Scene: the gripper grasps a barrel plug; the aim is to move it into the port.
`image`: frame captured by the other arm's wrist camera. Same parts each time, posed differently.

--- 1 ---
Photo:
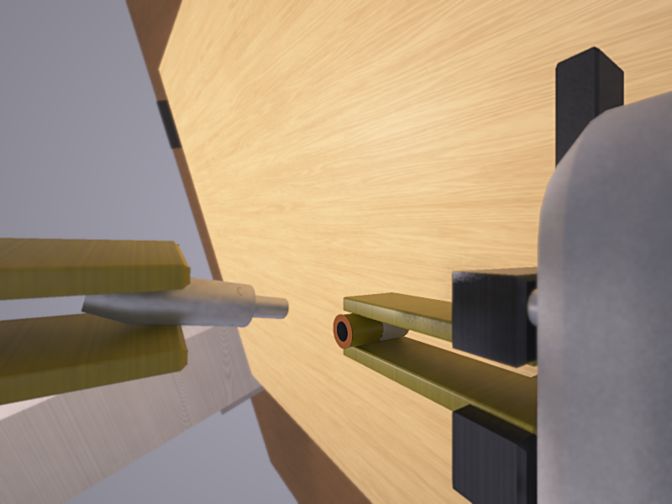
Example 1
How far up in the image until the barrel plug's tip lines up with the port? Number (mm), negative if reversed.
-8
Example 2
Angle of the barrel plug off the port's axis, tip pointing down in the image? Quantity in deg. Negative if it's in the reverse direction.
9
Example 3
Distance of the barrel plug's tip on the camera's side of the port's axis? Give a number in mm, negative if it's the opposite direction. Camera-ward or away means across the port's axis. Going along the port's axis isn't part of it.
4
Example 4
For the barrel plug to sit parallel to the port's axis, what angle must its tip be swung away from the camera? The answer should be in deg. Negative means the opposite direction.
-9
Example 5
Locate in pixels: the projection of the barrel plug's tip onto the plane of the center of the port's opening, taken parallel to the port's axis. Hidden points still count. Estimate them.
[345, 302]
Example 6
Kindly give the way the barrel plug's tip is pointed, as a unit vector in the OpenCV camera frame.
[0.77, 0.18, 0.62]

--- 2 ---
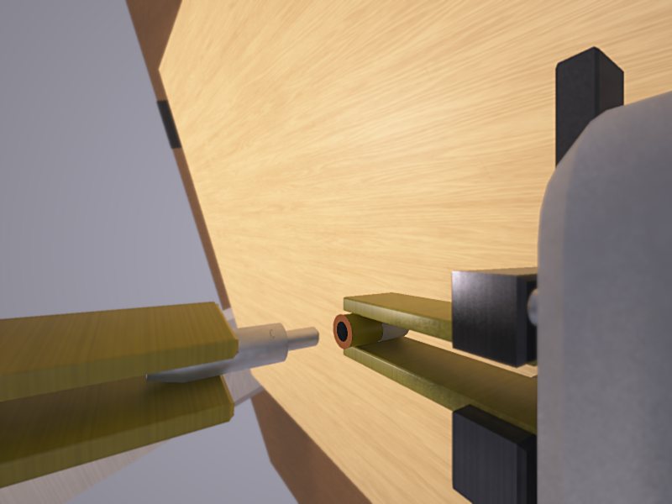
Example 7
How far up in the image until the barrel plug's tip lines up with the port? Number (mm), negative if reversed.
0
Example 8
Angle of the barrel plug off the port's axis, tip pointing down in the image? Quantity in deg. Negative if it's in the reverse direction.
0
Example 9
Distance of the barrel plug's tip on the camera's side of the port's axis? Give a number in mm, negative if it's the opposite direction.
0
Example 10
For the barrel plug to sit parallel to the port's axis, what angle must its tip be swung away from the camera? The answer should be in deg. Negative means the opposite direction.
0
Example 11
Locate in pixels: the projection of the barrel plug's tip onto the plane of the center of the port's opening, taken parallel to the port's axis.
[342, 331]
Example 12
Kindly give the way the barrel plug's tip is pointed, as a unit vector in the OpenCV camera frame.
[0.84, 0.00, 0.54]

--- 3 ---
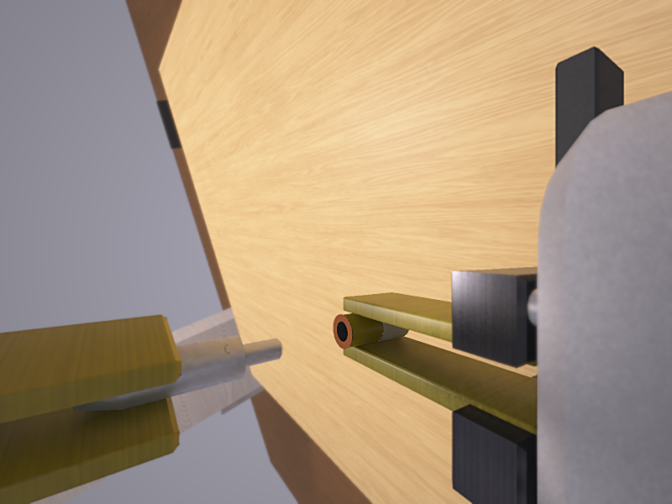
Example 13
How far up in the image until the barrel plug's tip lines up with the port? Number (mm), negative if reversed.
2
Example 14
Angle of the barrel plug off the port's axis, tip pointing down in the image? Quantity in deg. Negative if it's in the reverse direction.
-2
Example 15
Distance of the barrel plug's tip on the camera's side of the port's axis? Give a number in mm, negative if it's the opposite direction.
0
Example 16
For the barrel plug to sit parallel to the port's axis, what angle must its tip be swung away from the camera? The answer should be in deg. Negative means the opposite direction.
-3
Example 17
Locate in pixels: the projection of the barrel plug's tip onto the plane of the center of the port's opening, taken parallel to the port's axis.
[343, 336]
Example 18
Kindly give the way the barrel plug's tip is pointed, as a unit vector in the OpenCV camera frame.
[0.81, -0.01, 0.58]

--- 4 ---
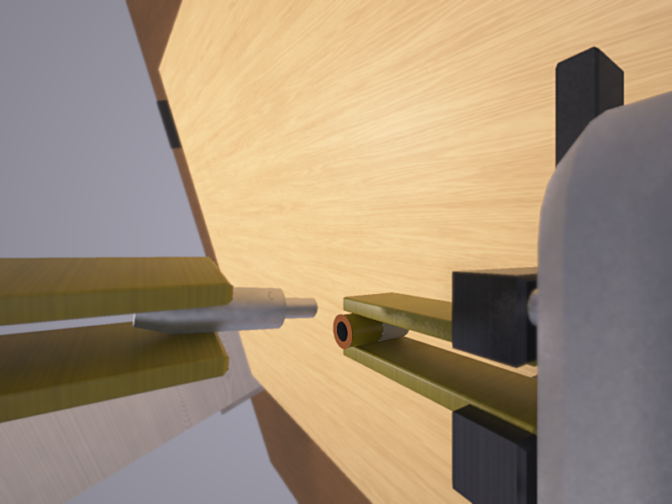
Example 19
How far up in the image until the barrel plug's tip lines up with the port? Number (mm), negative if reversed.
-8
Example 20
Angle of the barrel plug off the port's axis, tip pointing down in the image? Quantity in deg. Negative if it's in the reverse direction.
5
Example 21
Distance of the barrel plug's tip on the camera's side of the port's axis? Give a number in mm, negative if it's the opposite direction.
5
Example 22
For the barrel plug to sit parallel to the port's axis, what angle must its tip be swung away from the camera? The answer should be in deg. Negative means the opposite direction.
-3
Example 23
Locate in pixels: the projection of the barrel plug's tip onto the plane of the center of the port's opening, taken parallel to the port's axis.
[347, 304]
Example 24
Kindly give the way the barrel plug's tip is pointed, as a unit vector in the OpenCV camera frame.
[0.82, 0.09, 0.56]

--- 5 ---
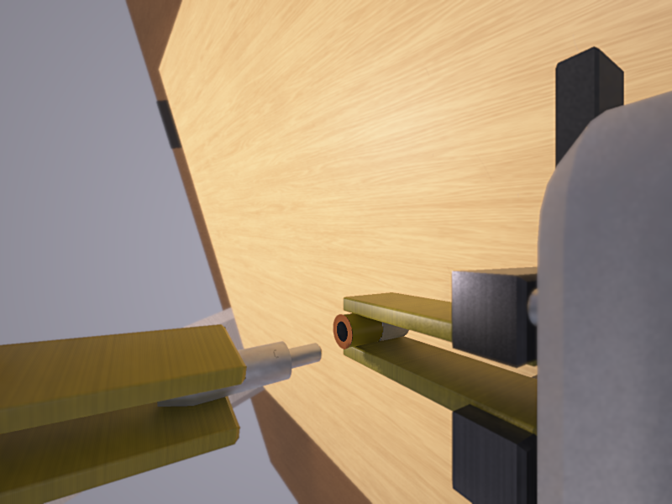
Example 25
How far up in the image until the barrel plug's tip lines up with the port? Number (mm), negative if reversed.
5
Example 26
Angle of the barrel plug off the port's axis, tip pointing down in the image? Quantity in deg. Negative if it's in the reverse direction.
-2
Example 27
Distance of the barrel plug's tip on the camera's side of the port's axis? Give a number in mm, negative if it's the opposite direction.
-4
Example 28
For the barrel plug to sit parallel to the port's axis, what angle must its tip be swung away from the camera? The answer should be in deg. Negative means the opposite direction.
1
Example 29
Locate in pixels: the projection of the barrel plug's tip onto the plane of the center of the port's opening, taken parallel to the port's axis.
[338, 347]
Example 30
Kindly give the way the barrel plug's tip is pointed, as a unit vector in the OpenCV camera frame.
[0.85, -0.04, 0.53]
